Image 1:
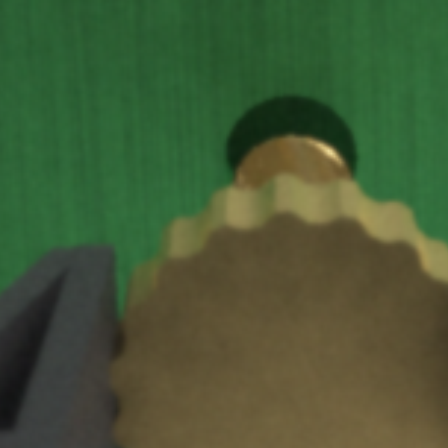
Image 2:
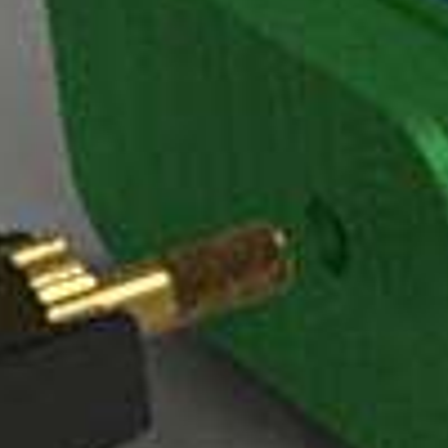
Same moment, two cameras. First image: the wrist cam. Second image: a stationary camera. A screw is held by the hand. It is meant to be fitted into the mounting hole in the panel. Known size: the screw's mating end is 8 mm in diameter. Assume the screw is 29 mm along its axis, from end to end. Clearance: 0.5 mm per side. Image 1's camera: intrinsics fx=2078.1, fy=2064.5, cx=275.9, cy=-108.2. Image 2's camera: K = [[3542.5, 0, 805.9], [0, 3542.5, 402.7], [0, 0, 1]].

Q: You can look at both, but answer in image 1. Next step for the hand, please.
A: It's lined up and straight, so slide it straight in.

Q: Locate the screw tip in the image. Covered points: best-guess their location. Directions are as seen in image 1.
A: [291, 192]

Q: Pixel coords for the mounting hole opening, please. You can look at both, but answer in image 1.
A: [290, 159]

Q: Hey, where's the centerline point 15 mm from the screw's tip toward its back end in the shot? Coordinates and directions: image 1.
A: [295, 283]

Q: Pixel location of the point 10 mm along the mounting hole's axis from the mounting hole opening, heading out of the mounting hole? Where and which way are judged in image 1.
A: [293, 211]

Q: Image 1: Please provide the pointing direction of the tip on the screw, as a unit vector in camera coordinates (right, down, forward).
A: [-0.01, -0.20, 0.98]

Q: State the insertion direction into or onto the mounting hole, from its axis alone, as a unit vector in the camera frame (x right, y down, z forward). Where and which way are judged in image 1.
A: [-0.01, -0.20, 0.98]

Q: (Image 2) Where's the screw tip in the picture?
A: [274, 255]

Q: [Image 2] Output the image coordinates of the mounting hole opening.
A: [326, 237]

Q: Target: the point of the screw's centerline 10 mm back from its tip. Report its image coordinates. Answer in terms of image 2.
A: [191, 284]

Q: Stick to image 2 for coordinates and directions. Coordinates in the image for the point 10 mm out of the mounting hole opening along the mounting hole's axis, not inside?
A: [245, 265]

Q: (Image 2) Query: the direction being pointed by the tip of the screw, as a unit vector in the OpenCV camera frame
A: [0.79, -0.32, 0.51]

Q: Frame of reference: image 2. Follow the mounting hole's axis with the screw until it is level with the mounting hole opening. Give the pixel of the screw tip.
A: [326, 237]

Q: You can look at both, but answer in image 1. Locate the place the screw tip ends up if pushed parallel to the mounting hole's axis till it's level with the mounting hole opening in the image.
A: [290, 159]
